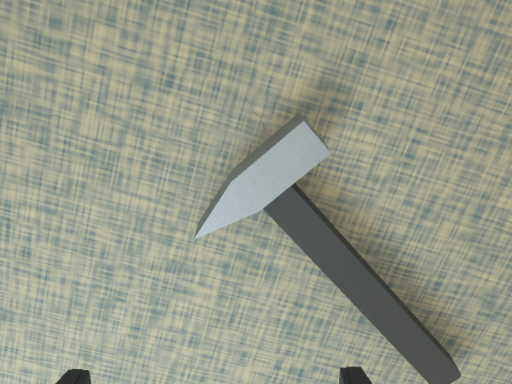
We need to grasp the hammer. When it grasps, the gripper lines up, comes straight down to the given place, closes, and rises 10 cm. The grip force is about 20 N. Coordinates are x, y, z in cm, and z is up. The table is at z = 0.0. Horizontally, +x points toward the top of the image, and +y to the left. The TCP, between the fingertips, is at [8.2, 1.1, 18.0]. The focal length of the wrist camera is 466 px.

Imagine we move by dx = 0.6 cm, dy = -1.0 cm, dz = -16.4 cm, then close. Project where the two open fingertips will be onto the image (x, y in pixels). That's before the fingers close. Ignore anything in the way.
[200, 161] and [307, 160]

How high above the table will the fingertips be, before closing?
1.6 cm

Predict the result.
A finger hits the hammer on the way in.
